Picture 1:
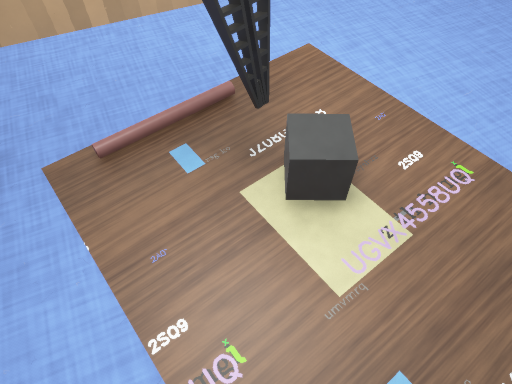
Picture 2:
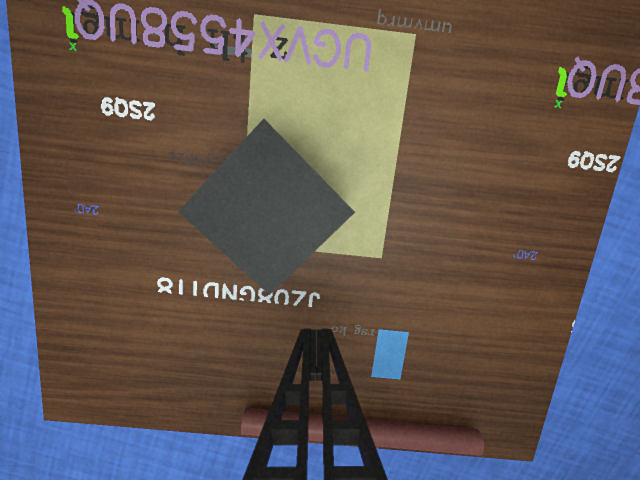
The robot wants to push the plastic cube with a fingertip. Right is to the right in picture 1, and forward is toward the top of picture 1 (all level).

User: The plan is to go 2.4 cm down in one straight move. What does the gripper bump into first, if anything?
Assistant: Nothing
